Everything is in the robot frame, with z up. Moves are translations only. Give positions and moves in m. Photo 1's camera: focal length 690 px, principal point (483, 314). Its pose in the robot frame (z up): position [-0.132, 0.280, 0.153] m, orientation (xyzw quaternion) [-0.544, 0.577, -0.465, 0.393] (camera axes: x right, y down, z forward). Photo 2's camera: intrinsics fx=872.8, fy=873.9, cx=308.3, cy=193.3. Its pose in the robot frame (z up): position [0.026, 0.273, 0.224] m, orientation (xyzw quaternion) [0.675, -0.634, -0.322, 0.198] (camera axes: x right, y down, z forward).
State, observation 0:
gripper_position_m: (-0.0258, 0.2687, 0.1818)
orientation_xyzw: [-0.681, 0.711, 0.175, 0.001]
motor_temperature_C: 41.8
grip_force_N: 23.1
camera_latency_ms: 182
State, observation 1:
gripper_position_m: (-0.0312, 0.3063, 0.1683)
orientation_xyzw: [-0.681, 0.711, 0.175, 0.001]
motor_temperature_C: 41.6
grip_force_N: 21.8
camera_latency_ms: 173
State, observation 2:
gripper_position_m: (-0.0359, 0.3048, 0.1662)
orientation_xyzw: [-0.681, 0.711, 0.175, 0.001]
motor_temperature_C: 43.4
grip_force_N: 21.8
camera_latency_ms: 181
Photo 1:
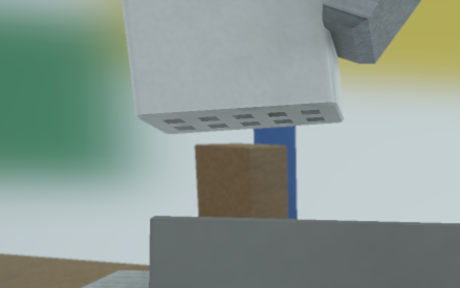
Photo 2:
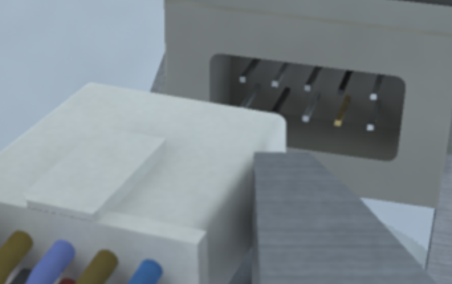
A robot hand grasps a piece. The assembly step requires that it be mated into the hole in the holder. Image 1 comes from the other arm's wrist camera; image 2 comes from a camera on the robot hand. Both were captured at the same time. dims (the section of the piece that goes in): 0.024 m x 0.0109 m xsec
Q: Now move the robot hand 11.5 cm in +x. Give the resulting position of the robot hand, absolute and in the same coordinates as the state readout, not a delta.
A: (0.0791, 0.3048, 0.1662)
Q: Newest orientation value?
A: [-0.681, 0.711, 0.175, 0.001]
